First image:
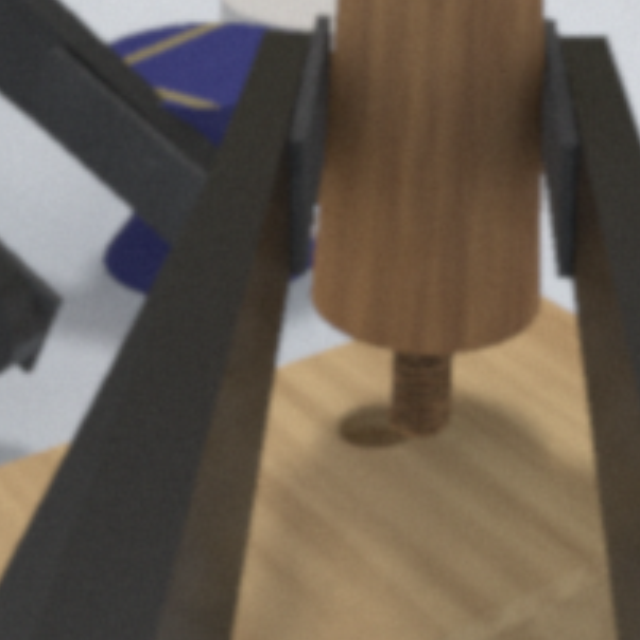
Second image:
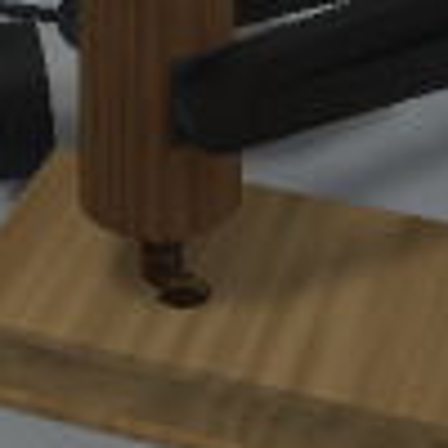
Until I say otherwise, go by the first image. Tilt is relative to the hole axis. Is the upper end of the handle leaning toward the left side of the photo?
No
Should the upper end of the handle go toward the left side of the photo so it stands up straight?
Yes
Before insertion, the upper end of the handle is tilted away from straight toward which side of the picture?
Right
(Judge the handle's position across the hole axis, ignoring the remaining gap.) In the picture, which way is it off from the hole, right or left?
right
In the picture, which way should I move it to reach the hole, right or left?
left
